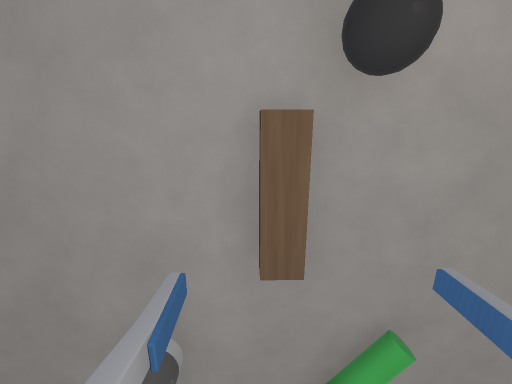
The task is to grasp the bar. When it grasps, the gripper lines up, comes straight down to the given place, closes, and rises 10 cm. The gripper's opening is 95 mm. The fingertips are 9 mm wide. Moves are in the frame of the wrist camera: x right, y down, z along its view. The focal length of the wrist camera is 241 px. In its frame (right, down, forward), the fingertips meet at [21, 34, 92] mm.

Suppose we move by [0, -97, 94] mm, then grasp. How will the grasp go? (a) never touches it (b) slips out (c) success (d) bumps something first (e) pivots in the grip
c

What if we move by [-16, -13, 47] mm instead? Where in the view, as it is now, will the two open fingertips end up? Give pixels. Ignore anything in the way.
[181, 228] and [345, 226]

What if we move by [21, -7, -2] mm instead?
[241, 266] and [493, 262]
